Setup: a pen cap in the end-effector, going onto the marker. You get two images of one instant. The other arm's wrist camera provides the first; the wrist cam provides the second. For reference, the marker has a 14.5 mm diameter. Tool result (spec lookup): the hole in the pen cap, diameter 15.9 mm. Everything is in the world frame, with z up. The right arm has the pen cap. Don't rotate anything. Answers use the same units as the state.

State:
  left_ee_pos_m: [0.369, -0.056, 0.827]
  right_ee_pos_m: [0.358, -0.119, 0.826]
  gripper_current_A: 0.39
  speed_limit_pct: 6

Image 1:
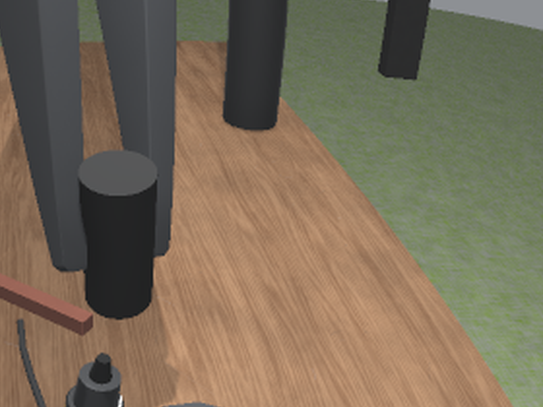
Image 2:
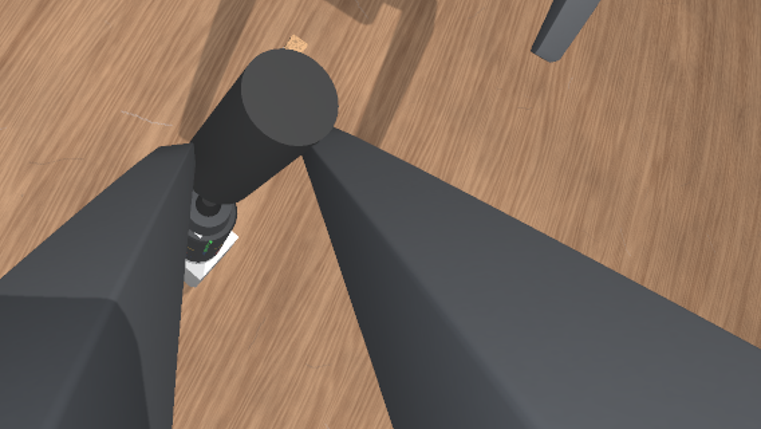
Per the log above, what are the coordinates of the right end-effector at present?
[0.358, -0.119, 0.826]

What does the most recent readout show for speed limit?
6%
